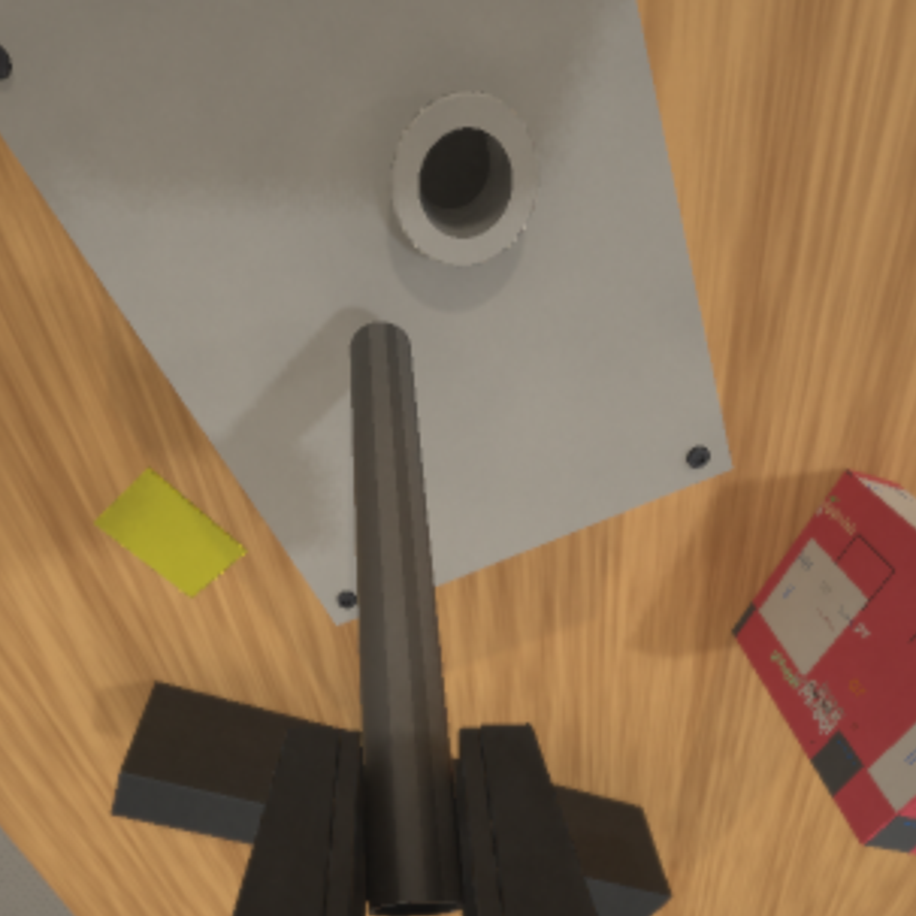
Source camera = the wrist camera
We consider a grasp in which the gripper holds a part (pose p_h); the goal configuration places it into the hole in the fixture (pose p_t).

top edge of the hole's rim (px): [468, 127]
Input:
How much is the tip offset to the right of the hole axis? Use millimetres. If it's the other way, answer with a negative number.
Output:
-12
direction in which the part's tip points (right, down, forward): [-0.06, -0.86, 0.51]
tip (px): [380, 348]
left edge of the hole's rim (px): [418, 185]
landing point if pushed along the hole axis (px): [380, 344]
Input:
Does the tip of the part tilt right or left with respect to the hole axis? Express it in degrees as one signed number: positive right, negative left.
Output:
-3
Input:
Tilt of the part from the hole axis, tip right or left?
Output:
left
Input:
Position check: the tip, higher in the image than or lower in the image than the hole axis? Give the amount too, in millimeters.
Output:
lower, 21 mm
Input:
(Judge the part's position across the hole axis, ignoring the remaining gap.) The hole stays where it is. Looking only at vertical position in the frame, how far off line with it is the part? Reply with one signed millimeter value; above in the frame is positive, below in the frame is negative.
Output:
-21 mm
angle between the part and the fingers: 21°
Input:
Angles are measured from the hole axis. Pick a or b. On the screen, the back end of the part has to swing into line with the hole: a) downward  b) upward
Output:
b
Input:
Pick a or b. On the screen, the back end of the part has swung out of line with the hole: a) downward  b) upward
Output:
a
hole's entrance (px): [465, 185]
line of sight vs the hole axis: 7°
